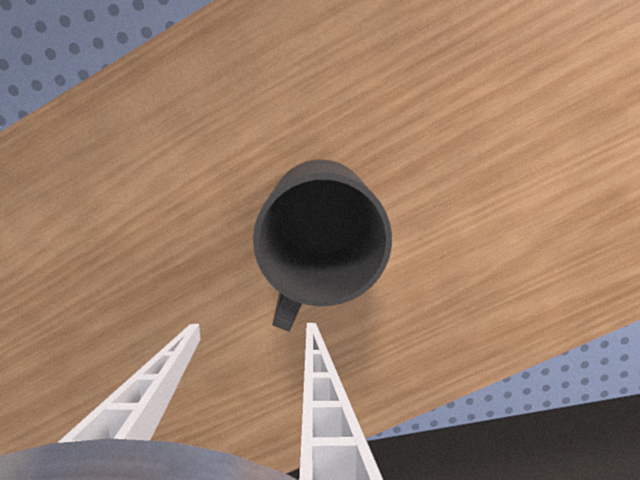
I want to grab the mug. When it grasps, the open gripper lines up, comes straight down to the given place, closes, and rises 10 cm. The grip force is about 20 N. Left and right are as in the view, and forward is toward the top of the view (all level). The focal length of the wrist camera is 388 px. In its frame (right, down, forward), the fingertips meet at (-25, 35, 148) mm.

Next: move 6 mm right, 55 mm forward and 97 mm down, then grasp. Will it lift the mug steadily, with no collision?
No
